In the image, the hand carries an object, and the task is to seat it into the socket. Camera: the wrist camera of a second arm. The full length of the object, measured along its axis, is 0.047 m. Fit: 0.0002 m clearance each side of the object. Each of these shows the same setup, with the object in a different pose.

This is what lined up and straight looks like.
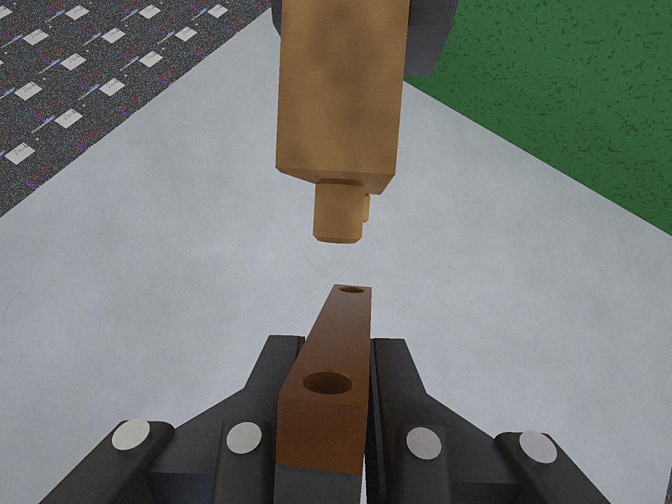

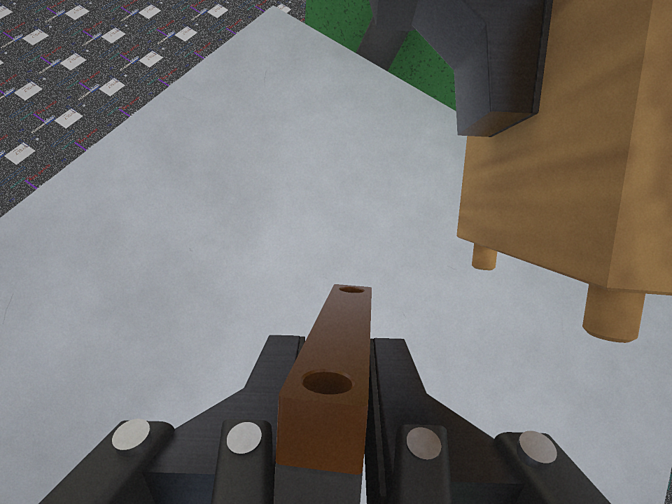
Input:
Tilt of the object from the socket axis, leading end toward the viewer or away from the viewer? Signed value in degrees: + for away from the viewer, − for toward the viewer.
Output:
0
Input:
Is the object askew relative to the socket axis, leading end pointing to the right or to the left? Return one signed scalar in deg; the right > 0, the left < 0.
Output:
0

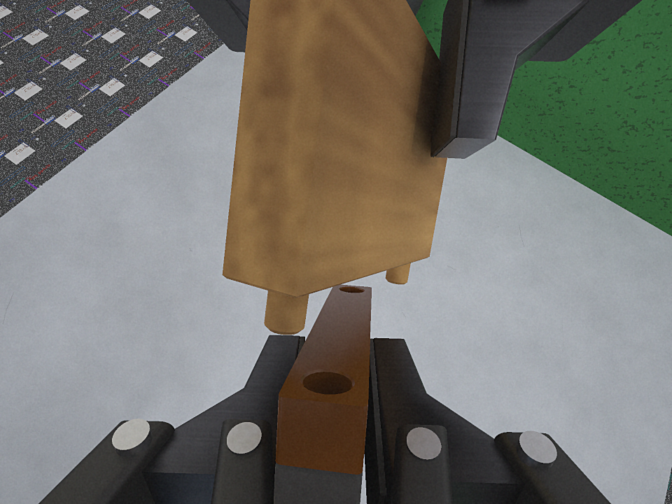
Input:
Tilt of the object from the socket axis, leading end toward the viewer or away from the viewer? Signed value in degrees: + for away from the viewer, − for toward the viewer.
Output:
0
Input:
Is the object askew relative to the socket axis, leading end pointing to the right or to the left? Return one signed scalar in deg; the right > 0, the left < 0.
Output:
-4

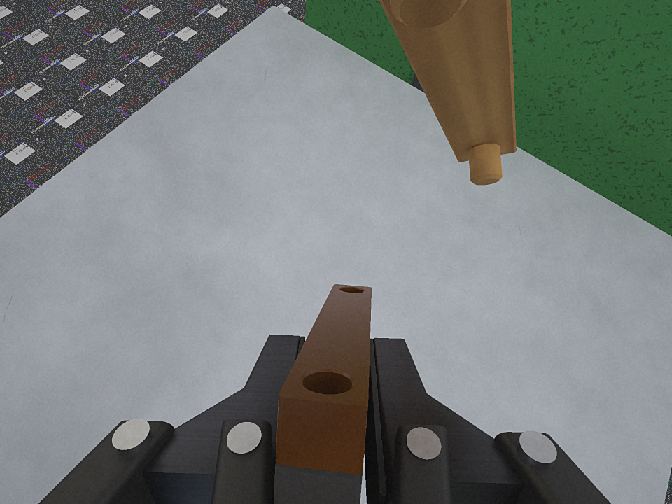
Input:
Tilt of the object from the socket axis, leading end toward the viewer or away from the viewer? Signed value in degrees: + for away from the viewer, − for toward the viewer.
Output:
-13
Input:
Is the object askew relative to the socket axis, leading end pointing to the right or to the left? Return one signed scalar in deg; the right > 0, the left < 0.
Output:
8

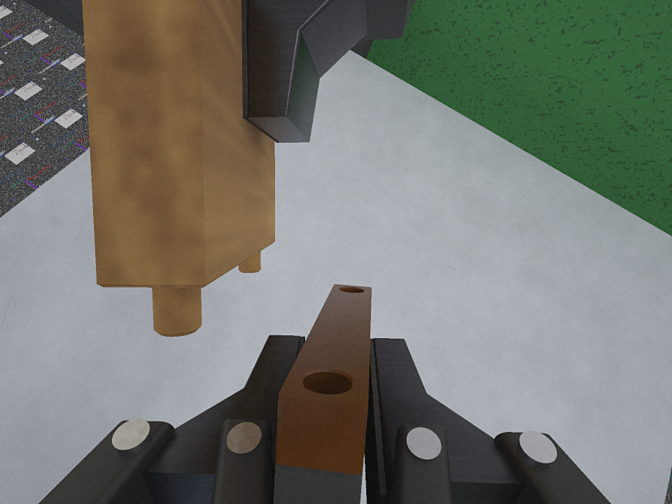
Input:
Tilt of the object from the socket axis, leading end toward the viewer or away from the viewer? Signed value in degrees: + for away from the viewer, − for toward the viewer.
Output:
-2
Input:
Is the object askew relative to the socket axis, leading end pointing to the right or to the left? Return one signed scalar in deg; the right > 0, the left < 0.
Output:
3

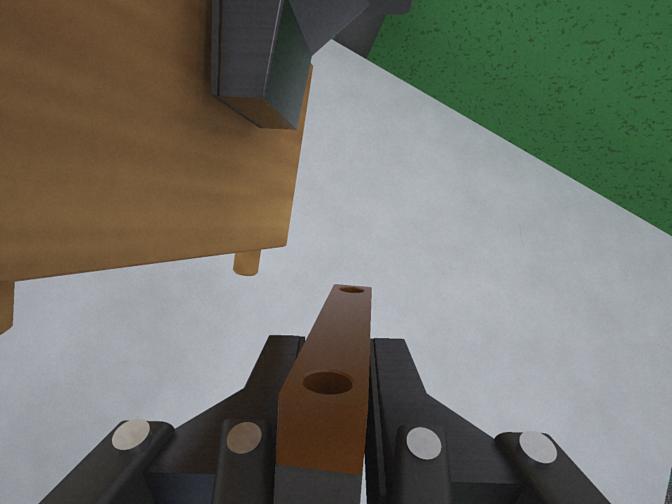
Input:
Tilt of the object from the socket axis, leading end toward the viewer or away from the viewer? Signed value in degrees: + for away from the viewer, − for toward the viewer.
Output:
2
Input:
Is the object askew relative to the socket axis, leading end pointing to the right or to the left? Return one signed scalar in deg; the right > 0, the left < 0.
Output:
-6
